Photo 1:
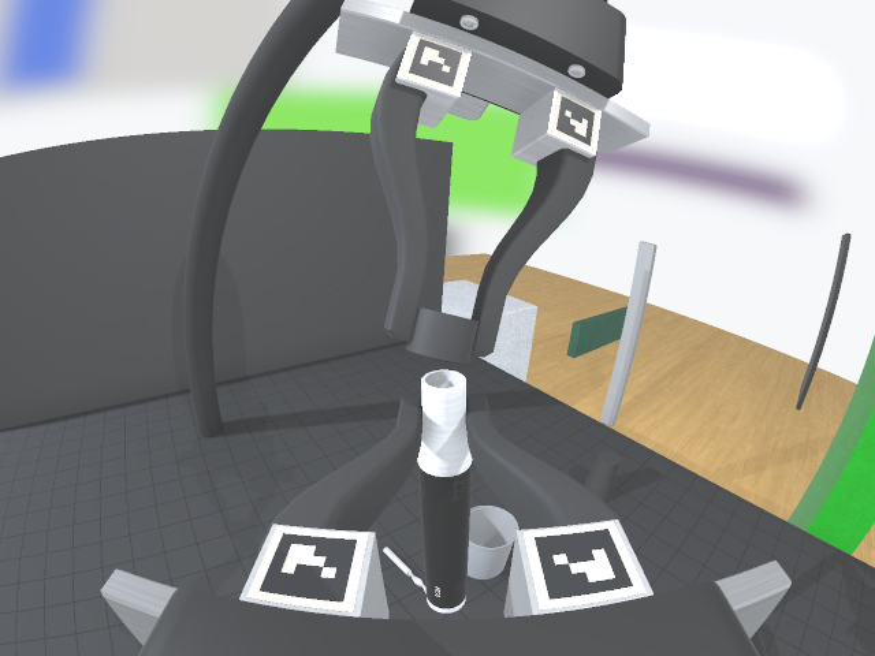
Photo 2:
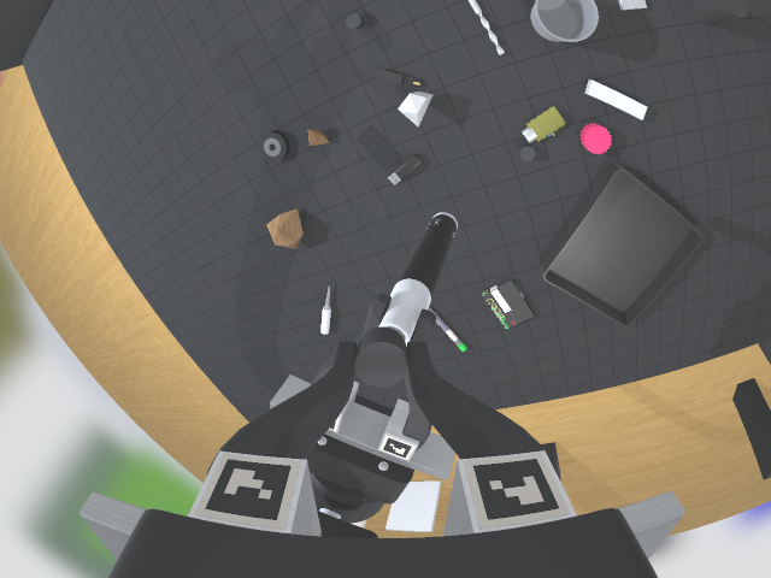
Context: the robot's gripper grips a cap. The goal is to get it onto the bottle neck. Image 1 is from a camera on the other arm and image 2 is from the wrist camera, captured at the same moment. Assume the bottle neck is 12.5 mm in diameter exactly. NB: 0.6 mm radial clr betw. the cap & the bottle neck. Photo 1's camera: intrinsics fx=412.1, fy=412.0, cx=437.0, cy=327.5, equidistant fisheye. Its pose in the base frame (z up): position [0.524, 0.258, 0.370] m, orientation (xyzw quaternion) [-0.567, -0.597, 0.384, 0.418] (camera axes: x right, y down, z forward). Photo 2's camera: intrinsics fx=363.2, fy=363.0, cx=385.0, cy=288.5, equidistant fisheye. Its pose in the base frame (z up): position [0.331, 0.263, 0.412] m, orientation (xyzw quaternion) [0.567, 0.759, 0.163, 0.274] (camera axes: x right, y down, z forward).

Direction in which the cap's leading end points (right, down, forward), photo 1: [-0.23, 0.97, 0.02]

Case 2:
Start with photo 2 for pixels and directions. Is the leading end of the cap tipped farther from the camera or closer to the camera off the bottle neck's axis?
Farther

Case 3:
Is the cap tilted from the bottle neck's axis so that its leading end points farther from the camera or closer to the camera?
Farther
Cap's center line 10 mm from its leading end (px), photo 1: (445, 320)
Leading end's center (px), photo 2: (381, 348)
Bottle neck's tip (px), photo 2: (392, 337)
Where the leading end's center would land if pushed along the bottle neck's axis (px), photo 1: (437, 379)
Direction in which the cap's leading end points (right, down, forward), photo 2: [-0.01, -0.32, 0.95]
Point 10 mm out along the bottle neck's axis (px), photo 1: (443, 345)
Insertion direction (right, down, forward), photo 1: [0.02, 0.94, 0.35]
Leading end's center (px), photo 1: (437, 356)
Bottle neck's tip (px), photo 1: (443, 379)
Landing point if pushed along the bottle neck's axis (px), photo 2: (387, 336)

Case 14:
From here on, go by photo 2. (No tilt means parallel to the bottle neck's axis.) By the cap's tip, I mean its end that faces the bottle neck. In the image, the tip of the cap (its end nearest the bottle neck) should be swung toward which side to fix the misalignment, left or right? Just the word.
right

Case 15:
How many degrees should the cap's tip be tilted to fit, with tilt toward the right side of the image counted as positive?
12°
